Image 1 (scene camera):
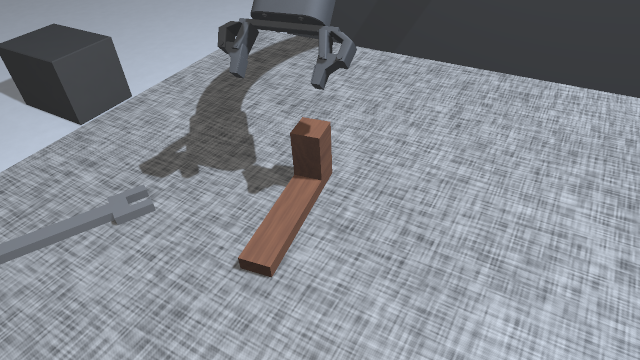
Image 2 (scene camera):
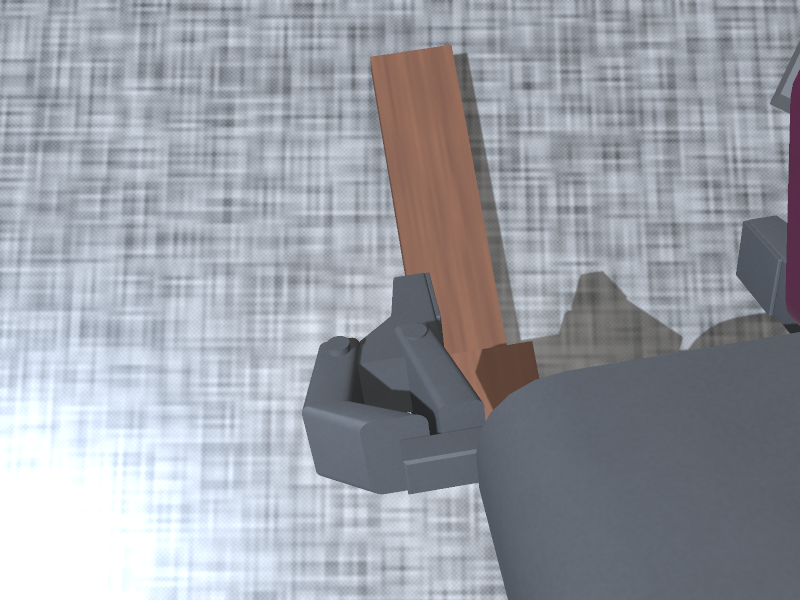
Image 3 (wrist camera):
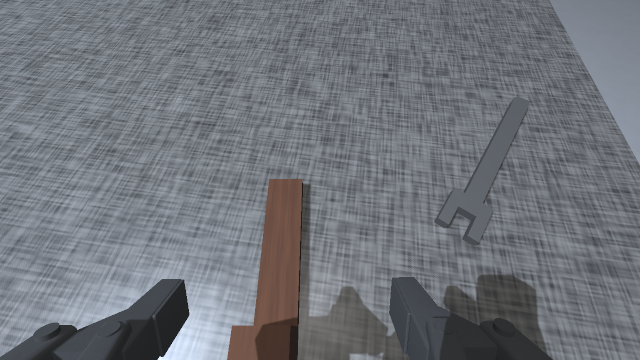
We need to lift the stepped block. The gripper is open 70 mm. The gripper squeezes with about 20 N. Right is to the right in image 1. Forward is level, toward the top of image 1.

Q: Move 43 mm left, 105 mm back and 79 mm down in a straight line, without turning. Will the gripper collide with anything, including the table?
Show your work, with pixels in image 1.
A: Path of the gripper's tip: [275, 80] to [223, 232]
Height above the table: 124 mm to 45 mm
Nothing is in the way.
Answer: No
